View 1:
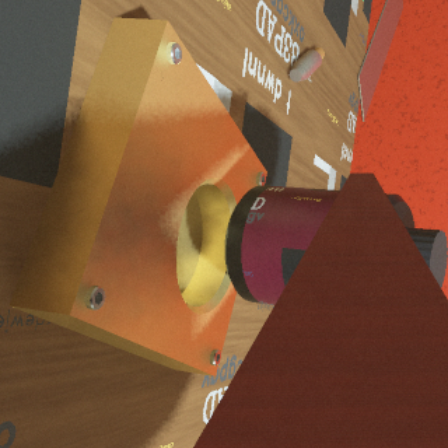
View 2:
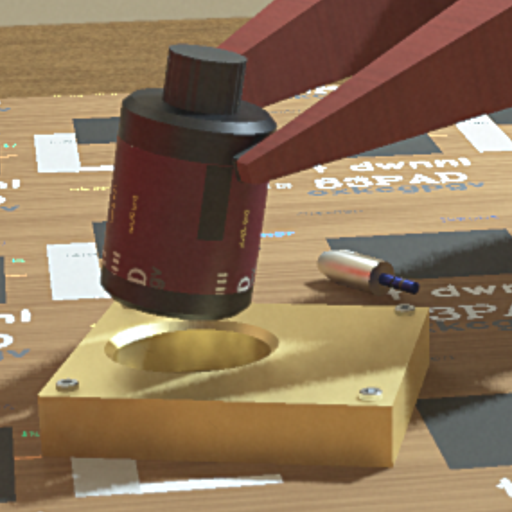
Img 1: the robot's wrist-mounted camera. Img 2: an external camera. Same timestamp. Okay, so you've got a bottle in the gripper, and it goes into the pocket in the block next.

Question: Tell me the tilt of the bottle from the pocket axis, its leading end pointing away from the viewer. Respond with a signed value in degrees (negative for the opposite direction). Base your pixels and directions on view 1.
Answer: 10
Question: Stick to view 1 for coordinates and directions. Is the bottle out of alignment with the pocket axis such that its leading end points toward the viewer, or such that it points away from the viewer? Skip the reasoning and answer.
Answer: away
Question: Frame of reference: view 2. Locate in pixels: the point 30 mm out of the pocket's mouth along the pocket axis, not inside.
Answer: [185, 224]
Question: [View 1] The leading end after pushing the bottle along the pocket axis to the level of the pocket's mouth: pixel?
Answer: [217, 238]
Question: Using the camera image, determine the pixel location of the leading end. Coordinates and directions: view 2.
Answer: [174, 299]
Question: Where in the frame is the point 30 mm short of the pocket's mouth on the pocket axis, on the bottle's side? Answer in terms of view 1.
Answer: [304, 257]
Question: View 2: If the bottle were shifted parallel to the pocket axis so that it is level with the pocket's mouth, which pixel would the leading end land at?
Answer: [177, 349]
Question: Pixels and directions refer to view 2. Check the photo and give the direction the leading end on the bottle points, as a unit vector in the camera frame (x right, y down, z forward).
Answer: [-0.17, 0.92, 0.34]
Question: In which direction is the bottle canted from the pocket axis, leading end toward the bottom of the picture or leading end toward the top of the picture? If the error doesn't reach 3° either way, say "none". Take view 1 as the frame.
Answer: none
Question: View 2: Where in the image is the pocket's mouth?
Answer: [191, 345]
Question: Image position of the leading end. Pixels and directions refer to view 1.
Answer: [255, 243]
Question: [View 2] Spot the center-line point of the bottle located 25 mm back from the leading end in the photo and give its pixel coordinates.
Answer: [188, 197]
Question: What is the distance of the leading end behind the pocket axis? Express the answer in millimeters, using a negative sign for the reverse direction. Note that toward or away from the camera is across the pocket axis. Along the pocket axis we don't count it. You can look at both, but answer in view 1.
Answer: 3.8
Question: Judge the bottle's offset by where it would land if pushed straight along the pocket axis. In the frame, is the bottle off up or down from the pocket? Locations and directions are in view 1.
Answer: up
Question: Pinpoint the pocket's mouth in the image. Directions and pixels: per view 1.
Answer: [211, 246]
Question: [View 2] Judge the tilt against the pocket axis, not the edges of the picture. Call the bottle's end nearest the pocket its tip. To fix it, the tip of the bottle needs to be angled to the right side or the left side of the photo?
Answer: It needs to be angled to the right side.
